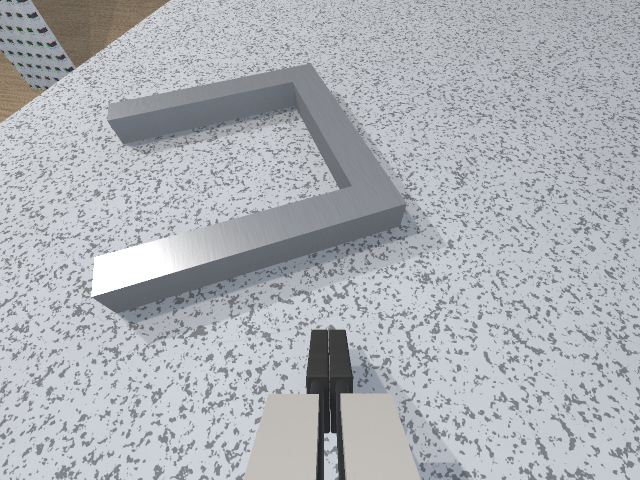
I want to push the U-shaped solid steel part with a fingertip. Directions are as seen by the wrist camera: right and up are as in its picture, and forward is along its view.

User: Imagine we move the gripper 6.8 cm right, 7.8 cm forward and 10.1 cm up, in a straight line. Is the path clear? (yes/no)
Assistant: no
